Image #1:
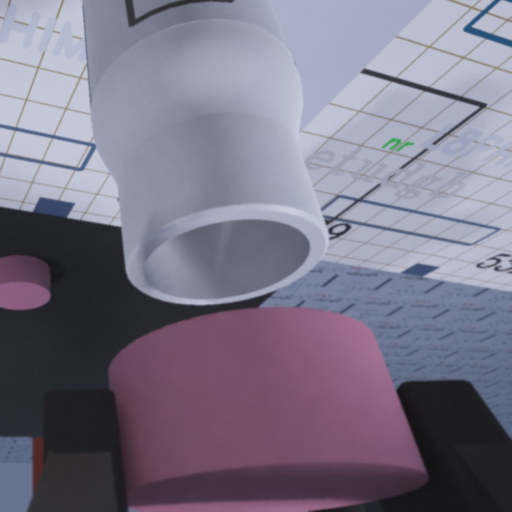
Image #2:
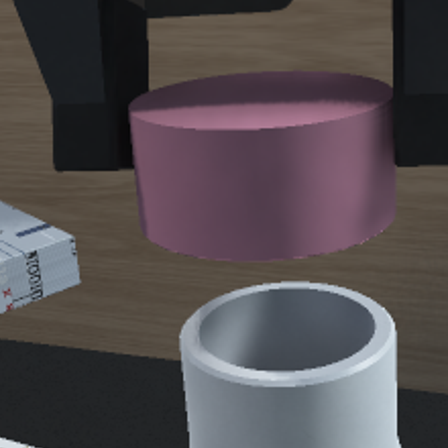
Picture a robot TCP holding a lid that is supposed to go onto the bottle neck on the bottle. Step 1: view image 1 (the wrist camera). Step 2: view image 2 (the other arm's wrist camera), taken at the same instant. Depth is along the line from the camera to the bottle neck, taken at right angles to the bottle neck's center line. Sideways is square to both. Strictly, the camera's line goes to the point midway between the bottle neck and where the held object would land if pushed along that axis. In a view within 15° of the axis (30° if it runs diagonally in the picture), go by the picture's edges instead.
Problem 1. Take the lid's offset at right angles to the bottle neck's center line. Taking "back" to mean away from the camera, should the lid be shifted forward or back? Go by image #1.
back
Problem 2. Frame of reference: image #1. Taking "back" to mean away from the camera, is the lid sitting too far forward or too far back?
too far forward
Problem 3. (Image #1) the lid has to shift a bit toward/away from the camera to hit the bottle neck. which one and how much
away, 1.9 mm
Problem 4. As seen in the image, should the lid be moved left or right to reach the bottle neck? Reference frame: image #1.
Right
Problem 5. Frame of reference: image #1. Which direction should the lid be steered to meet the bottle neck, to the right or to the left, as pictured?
It should be steered to the right.
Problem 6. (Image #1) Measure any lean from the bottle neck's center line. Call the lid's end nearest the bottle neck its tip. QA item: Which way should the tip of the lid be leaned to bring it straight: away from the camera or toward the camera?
The tip should be leaned 2° toward the camera.
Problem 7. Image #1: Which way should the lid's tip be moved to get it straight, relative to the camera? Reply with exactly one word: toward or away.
toward
